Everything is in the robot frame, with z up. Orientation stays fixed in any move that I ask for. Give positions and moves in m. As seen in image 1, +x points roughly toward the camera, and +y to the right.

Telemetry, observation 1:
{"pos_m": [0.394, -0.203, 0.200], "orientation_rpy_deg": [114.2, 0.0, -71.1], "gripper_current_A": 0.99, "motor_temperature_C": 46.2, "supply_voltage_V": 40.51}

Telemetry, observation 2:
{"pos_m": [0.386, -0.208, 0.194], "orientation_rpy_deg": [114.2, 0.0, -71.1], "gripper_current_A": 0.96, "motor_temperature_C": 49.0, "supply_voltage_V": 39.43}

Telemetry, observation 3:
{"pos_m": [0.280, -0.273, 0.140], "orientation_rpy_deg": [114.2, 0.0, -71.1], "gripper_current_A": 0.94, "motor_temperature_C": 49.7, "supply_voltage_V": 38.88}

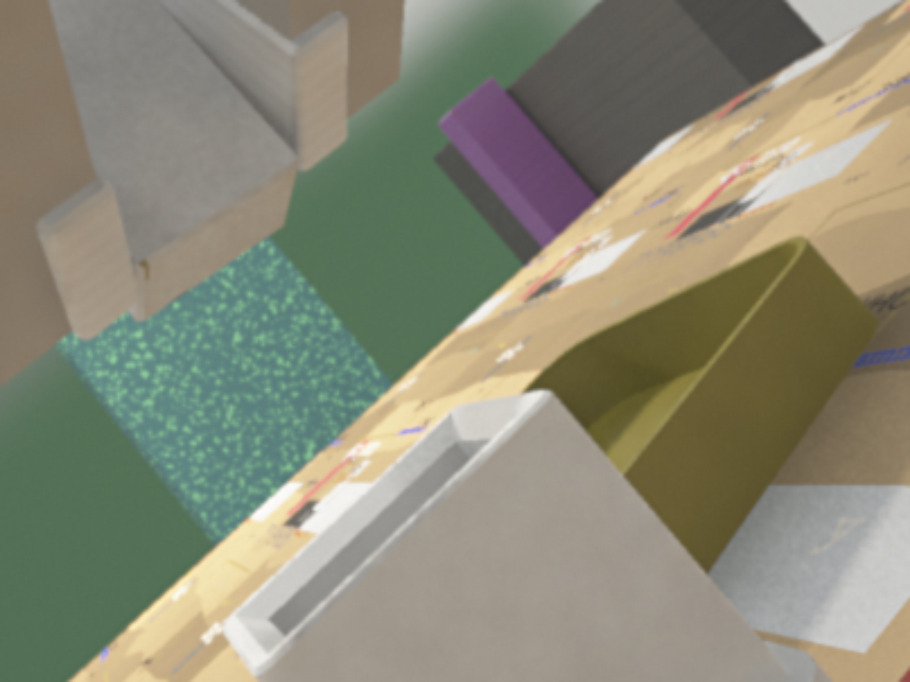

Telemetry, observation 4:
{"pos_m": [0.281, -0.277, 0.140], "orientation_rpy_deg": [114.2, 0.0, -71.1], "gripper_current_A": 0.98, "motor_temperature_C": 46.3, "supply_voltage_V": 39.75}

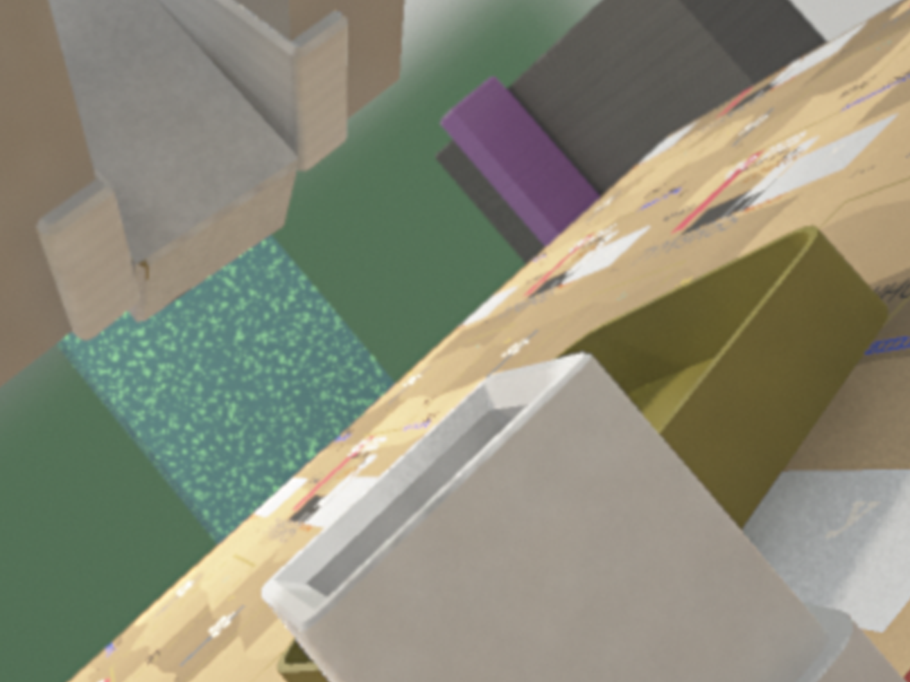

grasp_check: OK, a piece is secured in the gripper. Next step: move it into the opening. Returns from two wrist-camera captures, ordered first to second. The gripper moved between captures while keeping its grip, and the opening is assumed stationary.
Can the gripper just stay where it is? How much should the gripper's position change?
[0.000, 0.000, 0.000]
